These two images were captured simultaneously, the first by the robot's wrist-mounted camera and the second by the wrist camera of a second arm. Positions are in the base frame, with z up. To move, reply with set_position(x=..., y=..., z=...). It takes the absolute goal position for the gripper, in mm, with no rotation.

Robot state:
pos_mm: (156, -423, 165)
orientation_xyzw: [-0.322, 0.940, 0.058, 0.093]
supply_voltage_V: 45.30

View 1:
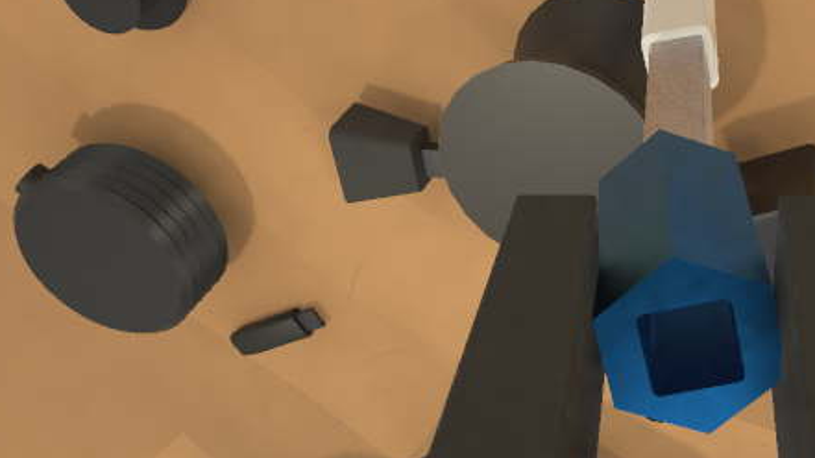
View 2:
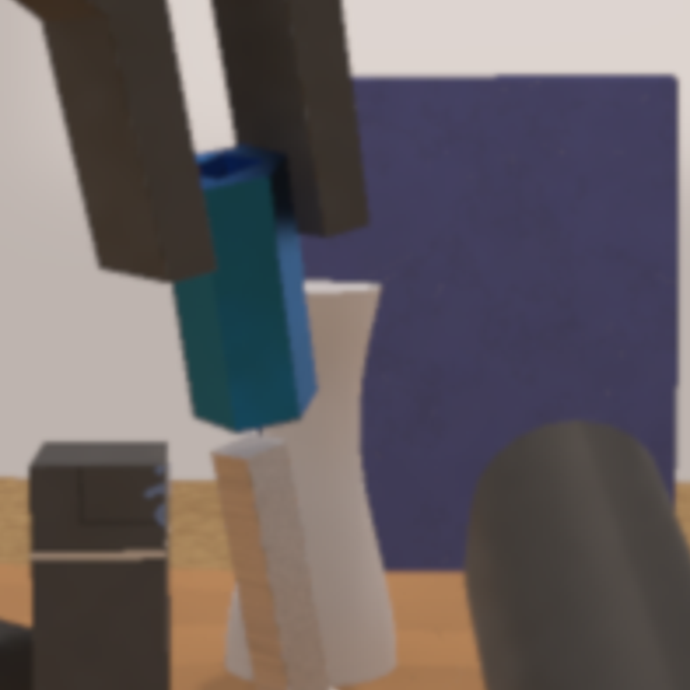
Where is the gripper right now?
(156, -423, 165)
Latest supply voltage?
45.30 V
